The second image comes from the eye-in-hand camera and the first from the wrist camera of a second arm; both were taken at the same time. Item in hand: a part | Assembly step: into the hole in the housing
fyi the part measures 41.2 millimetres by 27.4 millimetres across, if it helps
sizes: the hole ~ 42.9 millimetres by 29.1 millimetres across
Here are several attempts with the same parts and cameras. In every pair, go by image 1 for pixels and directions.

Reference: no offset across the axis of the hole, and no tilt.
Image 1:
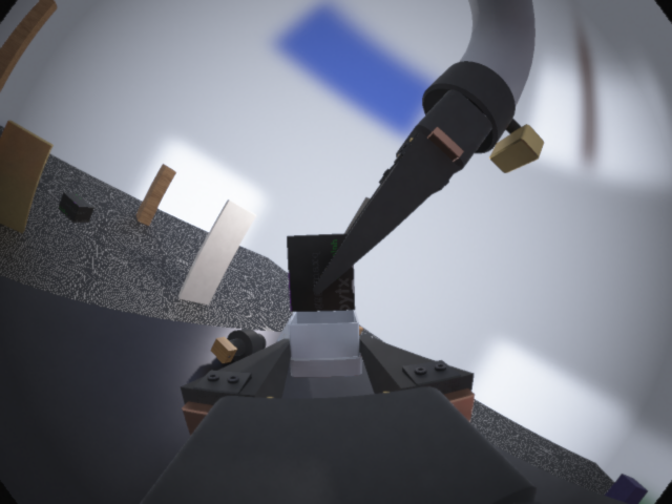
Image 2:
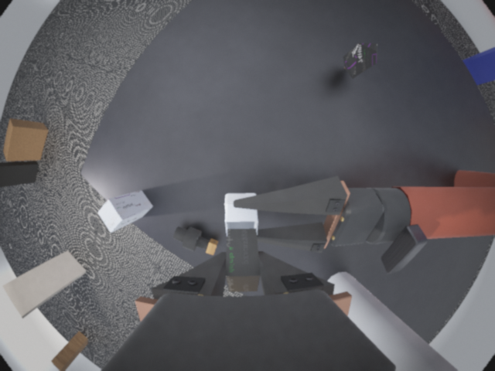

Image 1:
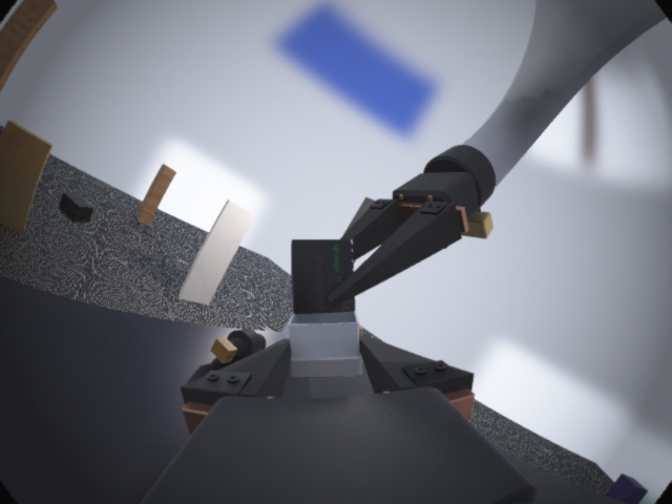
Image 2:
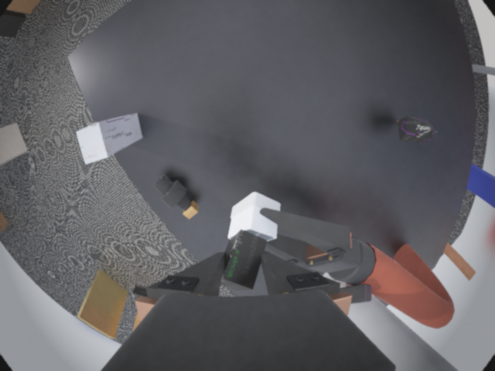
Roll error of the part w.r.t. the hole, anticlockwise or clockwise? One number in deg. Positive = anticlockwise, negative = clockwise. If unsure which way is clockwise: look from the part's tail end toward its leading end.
11

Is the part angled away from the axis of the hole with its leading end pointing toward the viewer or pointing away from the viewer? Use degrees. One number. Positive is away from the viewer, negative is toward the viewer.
-10

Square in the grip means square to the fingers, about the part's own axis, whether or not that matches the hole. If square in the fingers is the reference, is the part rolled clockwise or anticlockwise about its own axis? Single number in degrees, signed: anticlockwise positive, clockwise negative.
-21

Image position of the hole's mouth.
[324, 317]

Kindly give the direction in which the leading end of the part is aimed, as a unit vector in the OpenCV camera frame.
[0.04, 0.99, -0.14]

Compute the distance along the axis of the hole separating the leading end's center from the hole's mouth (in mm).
3.2 mm

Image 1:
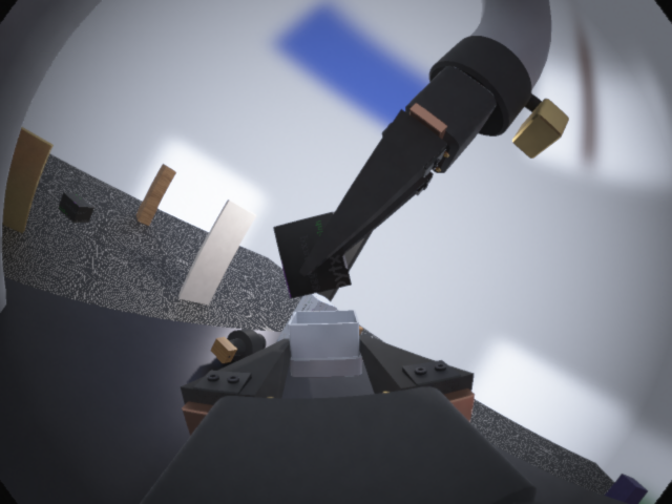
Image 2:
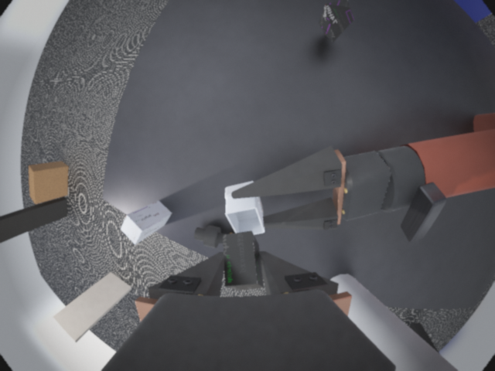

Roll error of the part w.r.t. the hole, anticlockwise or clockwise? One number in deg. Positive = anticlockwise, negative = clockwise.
-2

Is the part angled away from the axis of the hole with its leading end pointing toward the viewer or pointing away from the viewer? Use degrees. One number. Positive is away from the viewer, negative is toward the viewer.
-1

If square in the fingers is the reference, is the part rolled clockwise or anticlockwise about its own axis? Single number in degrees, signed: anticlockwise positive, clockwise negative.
13

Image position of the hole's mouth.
[324, 317]

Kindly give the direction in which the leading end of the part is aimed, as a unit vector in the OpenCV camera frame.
[0.23, 0.97, 0.02]

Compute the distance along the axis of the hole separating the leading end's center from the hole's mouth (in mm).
19.3 mm

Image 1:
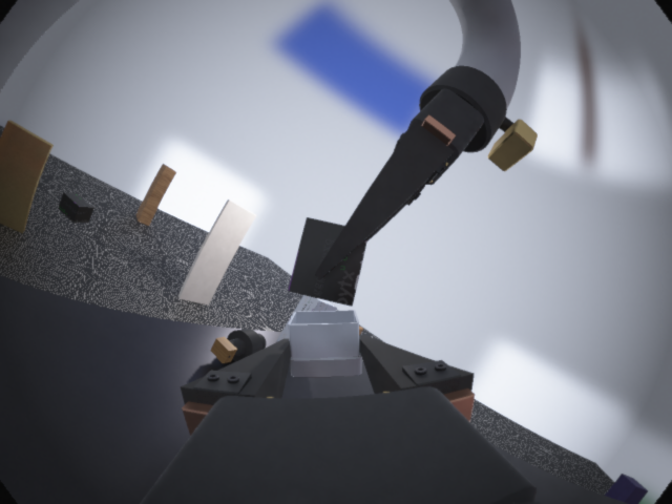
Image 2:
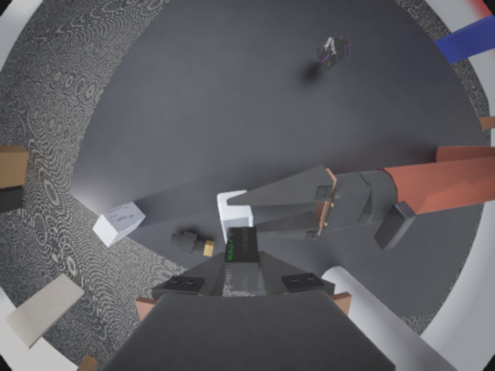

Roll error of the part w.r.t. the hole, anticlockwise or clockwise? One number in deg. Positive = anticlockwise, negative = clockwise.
-2

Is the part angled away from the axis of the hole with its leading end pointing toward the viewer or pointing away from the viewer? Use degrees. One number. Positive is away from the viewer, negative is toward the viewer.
-8

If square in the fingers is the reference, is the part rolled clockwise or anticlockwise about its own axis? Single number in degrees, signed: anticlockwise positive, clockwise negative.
1

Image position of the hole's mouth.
[324, 317]

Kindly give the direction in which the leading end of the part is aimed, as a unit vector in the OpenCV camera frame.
[-0.23, 0.97, -0.12]

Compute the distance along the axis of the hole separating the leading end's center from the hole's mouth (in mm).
14.3 mm

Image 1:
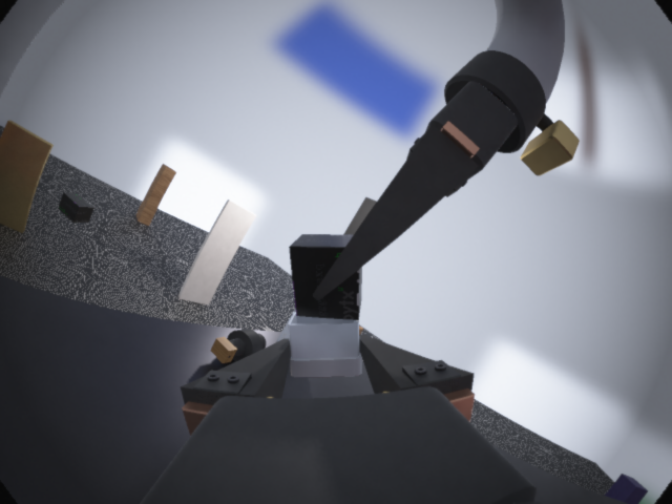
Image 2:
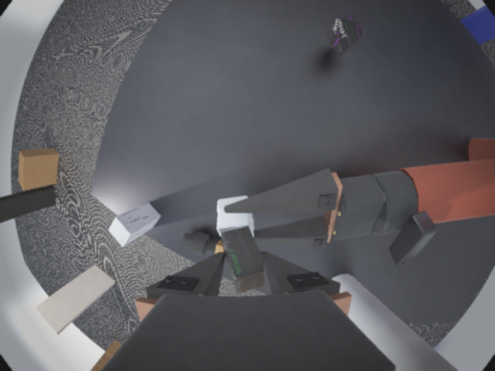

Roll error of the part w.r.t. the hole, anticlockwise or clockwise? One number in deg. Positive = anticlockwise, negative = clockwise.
-10

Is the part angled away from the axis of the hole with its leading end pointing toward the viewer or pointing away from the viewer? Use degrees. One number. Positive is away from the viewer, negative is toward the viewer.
16

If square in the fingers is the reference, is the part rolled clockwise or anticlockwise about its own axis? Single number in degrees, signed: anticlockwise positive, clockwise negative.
0

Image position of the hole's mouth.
[324, 317]

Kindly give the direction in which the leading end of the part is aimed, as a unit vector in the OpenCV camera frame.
[0.03, 0.95, 0.32]

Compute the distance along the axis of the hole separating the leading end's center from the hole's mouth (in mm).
6.2 mm
